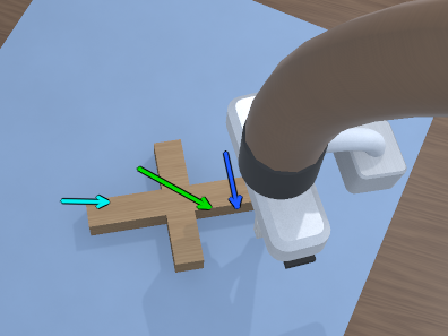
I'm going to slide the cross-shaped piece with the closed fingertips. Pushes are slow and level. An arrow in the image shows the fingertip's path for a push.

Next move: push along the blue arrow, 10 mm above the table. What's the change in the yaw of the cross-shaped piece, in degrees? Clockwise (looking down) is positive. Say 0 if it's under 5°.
20
